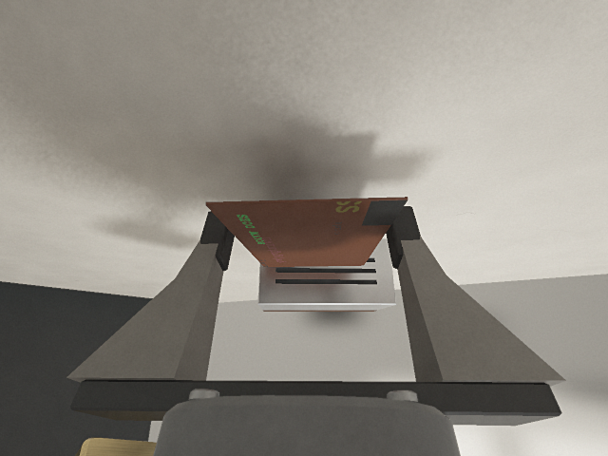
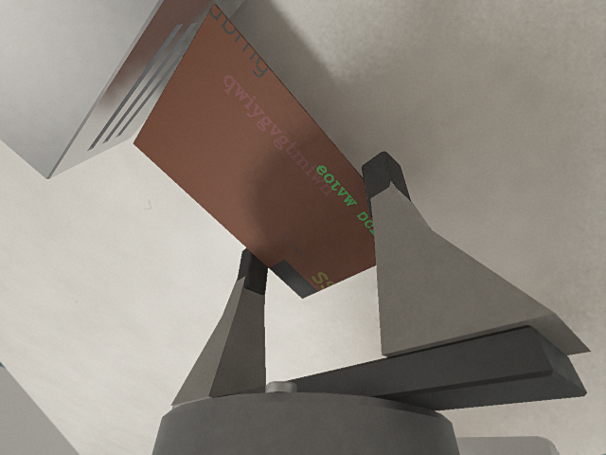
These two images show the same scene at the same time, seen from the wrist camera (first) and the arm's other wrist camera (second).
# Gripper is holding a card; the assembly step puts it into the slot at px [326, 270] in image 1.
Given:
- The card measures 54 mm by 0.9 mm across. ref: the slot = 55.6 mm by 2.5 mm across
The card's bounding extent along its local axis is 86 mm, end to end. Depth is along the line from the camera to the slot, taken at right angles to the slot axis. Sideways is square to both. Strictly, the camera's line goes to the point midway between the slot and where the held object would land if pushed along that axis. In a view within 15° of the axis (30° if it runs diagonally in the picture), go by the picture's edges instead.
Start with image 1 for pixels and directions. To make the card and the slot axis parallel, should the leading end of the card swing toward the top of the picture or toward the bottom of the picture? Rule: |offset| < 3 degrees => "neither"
neither

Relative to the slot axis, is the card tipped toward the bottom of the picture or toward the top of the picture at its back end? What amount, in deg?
1 degree down

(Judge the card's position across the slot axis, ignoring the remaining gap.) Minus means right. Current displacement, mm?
7.4 mm

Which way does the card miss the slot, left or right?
left

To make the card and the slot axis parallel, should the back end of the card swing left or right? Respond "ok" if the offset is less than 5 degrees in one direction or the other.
Right
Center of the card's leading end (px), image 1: [313, 265]
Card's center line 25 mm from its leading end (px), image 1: [312, 254]
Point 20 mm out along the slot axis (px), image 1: [331, 261]
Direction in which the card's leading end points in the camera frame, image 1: [0.06, 0.32, 0.94]
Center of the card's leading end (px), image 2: [166, 85]
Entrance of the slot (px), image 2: [141, 93]
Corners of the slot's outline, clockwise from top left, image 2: [191, 23], [197, 22], [107, 141], [101, 144]
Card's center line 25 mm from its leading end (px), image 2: [230, 150]
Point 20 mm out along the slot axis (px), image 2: [191, 148]
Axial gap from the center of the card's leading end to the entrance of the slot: 0.32 cm
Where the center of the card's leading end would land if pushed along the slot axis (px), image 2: [158, 75]
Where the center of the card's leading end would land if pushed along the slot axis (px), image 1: [312, 266]
